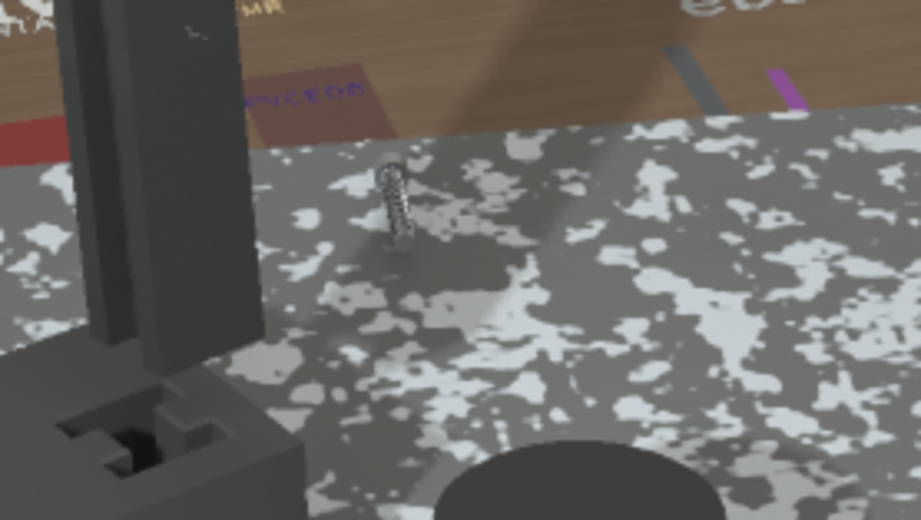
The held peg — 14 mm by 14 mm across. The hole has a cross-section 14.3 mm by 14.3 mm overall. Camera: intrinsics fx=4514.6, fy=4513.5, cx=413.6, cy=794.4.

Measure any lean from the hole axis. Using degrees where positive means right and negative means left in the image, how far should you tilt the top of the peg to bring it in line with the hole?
2.1°
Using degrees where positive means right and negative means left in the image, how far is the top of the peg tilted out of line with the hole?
-2.1°
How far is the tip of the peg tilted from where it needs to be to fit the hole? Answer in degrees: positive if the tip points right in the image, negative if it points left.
+2.1°
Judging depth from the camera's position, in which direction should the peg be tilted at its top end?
Toward the camera's position
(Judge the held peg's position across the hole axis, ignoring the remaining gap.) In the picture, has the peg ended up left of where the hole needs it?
No
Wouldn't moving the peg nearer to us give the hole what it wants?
Yes
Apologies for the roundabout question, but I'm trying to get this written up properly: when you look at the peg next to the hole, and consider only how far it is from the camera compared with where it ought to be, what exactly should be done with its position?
Move it closer to the camera
